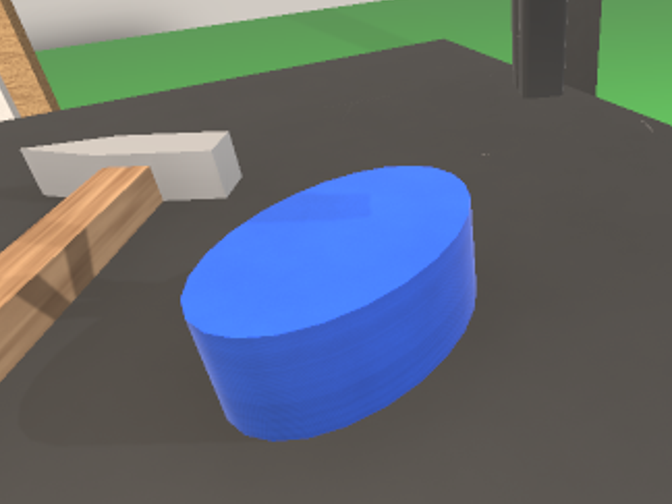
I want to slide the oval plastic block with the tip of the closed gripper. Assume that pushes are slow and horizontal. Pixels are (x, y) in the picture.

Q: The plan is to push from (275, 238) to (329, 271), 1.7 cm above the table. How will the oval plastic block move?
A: It slides along with almost no turn.
